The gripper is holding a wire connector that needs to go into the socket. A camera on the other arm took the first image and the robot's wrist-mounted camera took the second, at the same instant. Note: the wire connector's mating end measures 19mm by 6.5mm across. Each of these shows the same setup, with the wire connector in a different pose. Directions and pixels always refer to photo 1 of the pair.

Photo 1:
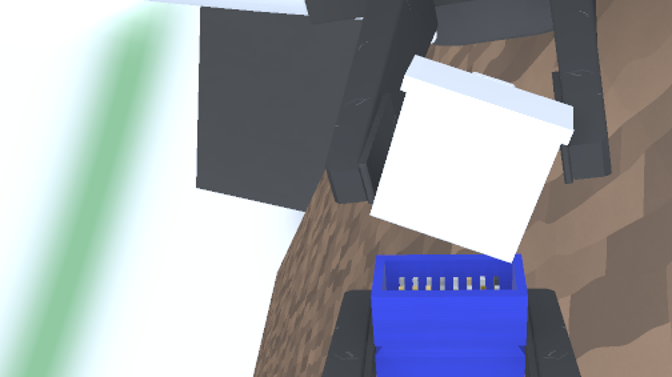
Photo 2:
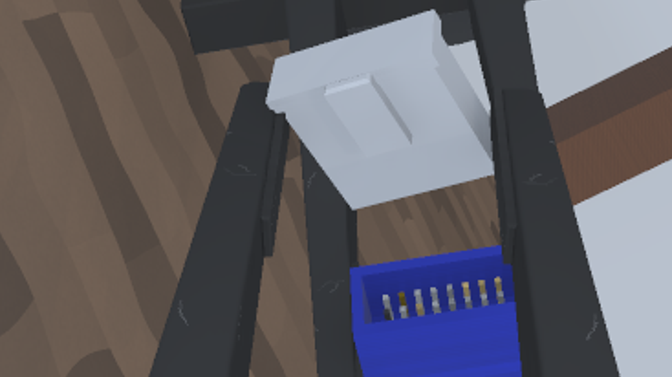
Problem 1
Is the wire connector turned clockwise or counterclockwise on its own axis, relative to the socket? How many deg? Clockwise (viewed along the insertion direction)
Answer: Clockwise, 8.9 degrees

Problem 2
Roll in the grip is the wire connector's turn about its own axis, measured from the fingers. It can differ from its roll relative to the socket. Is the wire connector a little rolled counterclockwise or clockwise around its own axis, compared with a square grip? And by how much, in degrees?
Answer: Clockwise, 3.4 degrees

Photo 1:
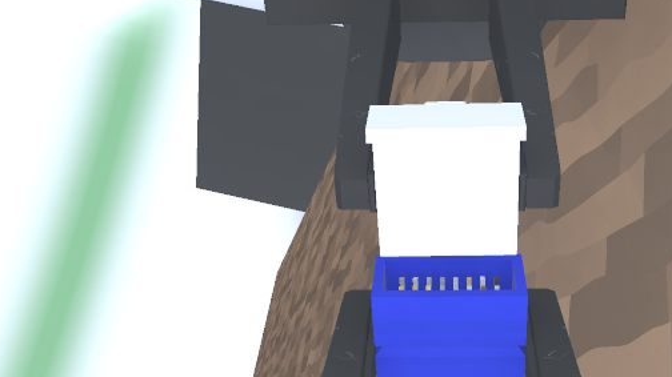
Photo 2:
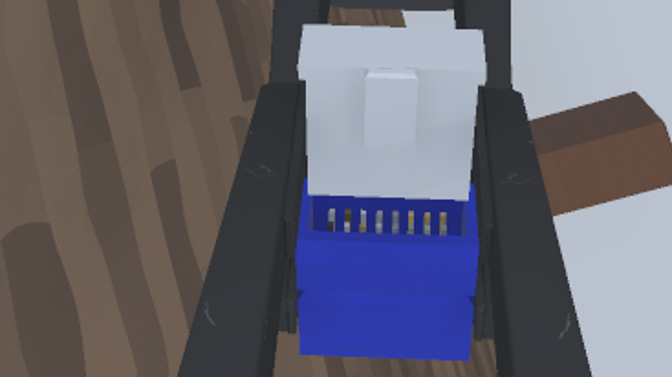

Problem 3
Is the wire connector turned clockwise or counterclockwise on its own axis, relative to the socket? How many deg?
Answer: 0.0 degrees

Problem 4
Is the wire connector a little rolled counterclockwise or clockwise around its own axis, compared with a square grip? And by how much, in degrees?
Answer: 0.0 degrees

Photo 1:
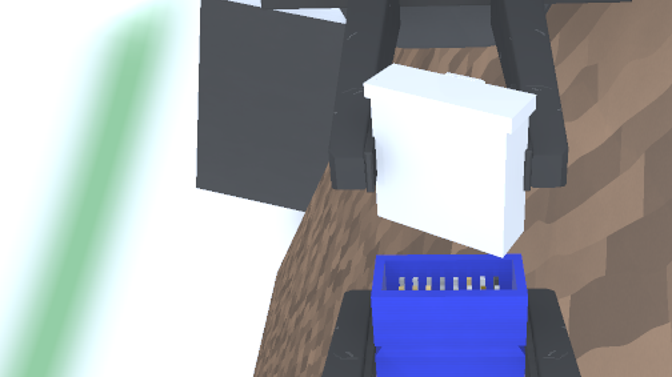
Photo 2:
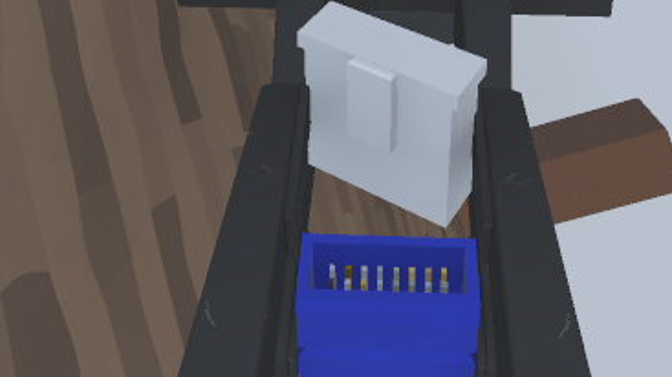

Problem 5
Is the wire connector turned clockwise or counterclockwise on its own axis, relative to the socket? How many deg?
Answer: Clockwise, 29.5 degrees

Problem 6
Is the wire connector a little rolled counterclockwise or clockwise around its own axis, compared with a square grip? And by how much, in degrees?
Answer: Clockwise, 29.5 degrees

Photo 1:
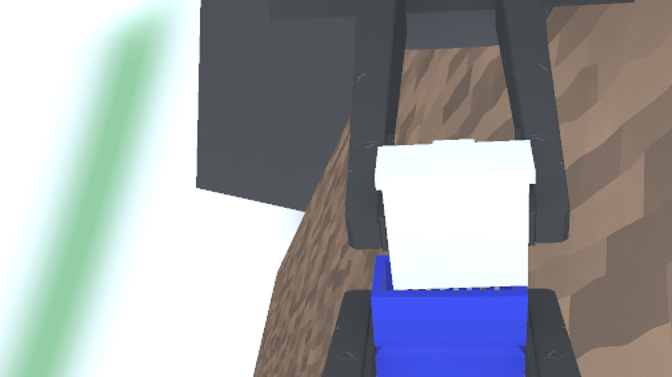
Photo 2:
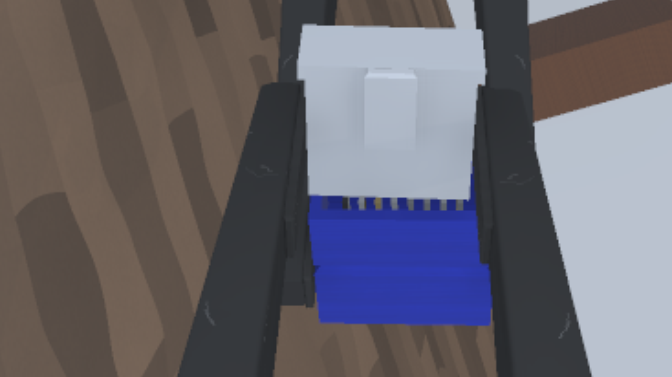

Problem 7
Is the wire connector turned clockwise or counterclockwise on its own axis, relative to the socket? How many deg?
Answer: 0.0 degrees

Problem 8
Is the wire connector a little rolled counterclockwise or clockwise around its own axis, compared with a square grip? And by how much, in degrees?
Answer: 0.0 degrees

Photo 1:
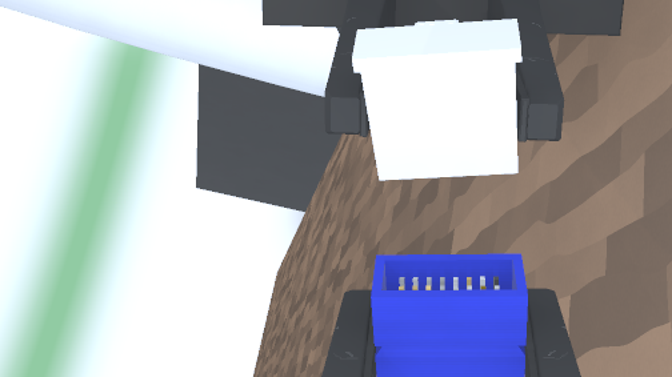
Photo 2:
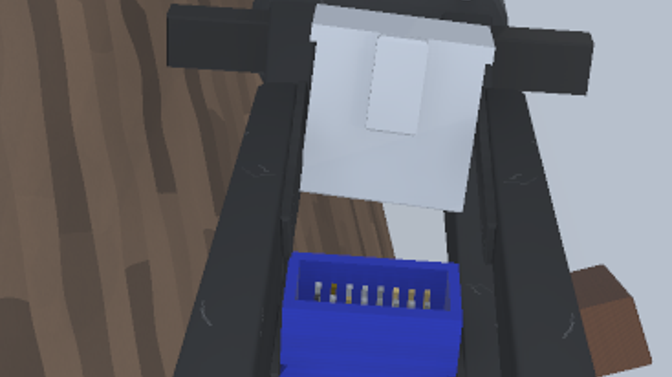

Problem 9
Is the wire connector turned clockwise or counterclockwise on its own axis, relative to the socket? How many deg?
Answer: Clockwise, 0.9 degrees

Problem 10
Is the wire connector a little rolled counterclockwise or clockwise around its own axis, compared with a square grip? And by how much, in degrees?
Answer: Counterclockwise, 0.2 degrees
